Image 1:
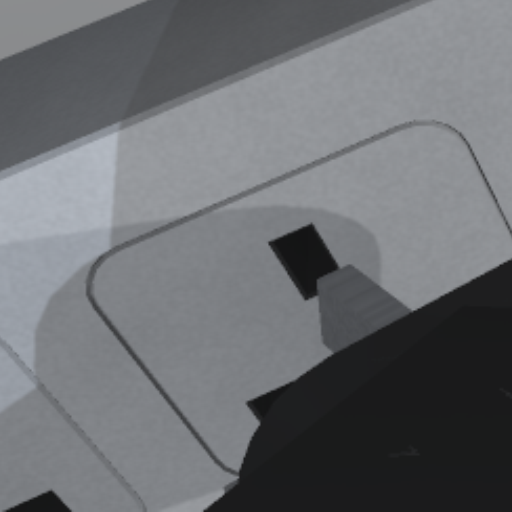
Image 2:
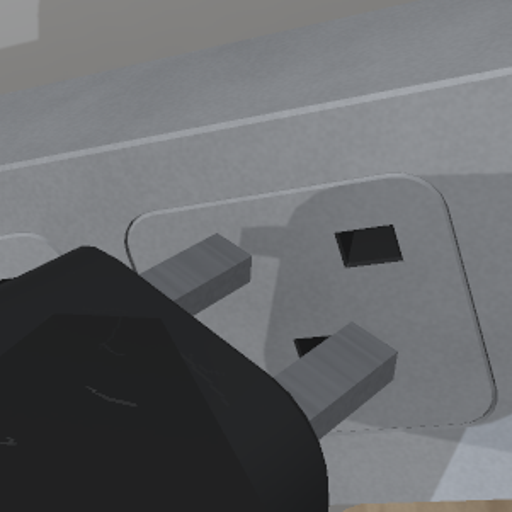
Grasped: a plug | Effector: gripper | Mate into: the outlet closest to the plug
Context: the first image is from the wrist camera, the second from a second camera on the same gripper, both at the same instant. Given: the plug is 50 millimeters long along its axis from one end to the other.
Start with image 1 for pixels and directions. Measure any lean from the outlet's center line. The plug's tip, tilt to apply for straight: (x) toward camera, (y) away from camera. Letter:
x
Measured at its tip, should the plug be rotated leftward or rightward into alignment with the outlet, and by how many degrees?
Rightward, 31°
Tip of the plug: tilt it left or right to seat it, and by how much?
Right by 31°
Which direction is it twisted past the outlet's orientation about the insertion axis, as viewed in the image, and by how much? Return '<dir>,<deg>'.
clockwise,22
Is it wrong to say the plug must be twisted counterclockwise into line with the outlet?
No
